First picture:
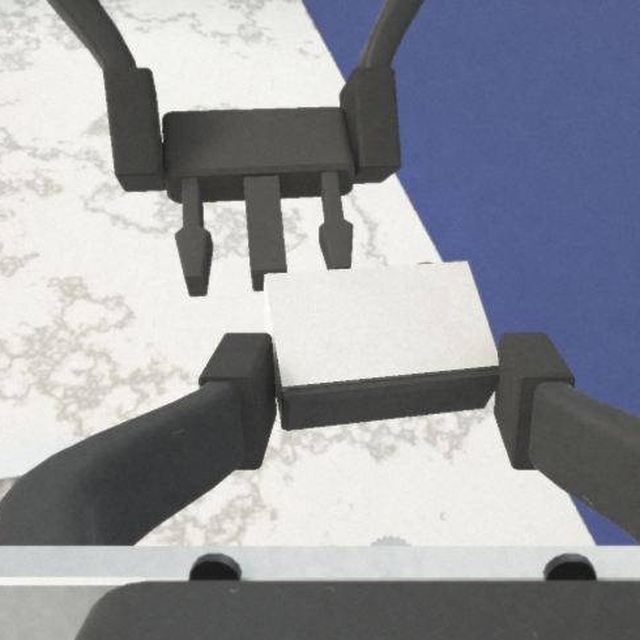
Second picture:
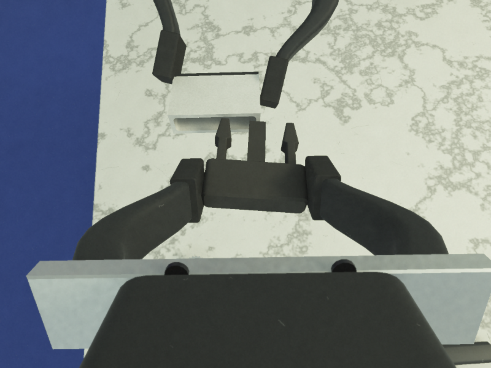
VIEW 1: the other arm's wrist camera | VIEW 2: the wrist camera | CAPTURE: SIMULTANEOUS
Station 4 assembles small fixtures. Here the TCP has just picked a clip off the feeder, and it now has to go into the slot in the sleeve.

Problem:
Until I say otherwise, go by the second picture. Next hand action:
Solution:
Tilt the clip's tail end 3° right and 5° away from the camera, pivoting on its leading end. Roll it 4° counterclockwise, as seen from its tail end. Move the clip 19.6 mm left and 1.5 mm away from the camera. Then slide it straight in.
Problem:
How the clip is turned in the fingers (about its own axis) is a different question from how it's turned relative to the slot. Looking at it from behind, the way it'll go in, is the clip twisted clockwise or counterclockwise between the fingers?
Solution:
clockwise
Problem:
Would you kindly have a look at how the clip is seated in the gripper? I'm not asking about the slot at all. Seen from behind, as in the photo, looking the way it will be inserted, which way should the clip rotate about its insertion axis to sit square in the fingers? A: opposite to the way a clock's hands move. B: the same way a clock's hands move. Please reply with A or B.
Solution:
A
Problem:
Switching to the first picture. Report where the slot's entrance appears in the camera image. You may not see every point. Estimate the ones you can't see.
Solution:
(364, 287)
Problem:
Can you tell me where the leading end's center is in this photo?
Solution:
(269, 282)
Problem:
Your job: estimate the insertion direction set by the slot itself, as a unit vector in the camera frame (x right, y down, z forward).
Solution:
[0.20, 0.86, -0.46]
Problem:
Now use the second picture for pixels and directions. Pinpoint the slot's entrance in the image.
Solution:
(215, 123)
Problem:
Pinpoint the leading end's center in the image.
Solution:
(257, 126)
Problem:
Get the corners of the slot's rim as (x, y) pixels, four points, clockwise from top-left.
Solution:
(172, 118), (256, 116), (256, 129), (176, 131)
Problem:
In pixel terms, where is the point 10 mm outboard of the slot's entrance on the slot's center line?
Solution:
(214, 140)
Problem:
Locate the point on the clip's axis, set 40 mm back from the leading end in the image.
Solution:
(254, 197)
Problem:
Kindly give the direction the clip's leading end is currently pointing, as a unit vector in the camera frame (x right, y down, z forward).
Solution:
[0.05, -0.81, 0.59]
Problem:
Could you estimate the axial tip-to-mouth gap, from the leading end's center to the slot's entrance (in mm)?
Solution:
2.7 mm
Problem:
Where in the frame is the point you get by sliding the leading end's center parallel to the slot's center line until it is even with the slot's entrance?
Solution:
(256, 122)
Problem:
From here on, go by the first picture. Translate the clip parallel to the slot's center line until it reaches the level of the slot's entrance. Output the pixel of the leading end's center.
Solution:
(271, 292)
